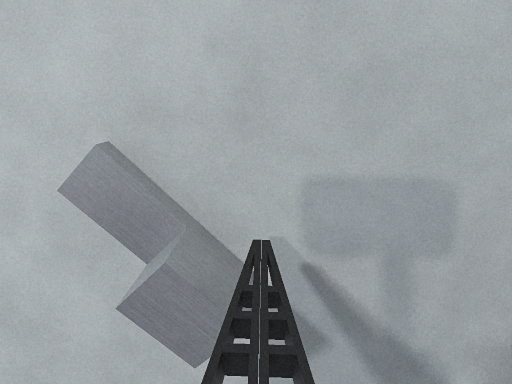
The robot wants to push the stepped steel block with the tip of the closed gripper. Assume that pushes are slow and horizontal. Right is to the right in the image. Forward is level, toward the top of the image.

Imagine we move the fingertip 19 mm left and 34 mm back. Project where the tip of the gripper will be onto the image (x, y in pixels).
(224, 301)

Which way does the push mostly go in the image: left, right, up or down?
down

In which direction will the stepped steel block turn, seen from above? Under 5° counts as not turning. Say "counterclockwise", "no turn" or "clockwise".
clockwise

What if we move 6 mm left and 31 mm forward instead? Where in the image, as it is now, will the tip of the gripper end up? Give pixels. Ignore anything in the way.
(248, 180)

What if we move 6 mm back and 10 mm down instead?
(261, 244)
